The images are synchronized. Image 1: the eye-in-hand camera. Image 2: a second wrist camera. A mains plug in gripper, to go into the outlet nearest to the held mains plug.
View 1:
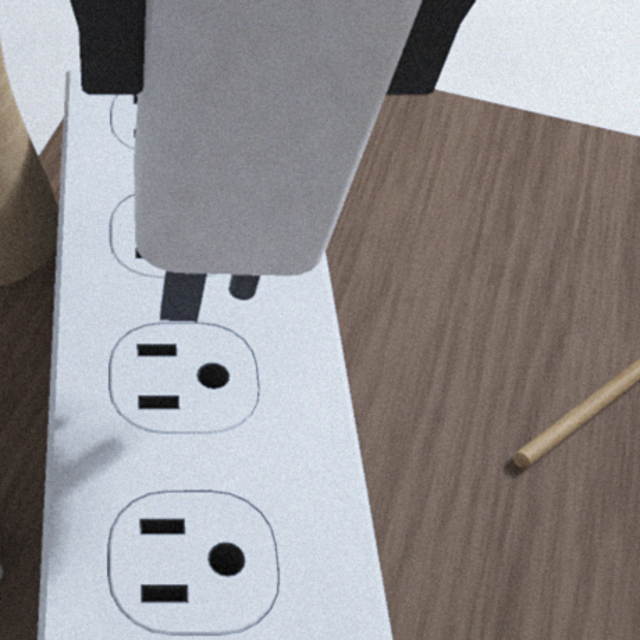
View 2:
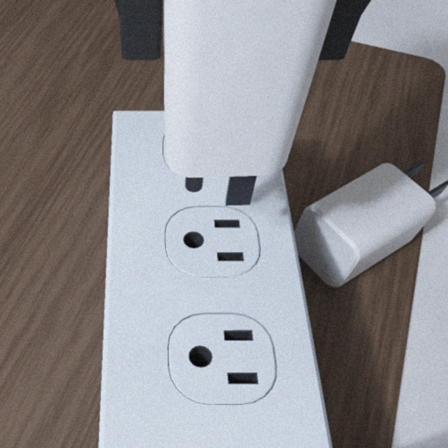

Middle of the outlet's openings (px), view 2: x=212, y=239
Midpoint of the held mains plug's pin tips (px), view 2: x=215, y=186
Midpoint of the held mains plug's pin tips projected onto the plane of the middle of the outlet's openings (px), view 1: x=194, y=376
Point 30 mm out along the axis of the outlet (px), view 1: x=198, y=259

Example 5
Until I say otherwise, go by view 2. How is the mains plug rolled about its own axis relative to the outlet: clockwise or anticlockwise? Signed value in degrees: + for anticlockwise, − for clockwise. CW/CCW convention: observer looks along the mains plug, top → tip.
0
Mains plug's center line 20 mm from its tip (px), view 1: x=228, y=189
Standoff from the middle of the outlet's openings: 23.2 mm

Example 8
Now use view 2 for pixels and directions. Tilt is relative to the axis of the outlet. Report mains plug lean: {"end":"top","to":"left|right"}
{"end":"top","to":"left"}

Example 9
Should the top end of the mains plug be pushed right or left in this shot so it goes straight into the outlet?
Right.
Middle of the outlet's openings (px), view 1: x=183, y=375

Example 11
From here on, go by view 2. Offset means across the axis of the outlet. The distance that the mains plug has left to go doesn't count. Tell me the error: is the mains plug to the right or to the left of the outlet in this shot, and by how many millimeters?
To the left, 2.1 millimeters

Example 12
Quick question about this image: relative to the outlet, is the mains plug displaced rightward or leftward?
It's displaced leftward.
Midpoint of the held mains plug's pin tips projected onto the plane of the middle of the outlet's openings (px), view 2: x=205, y=239
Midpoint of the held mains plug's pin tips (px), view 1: x=207, y=291
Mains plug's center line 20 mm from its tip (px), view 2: x=224, y=122
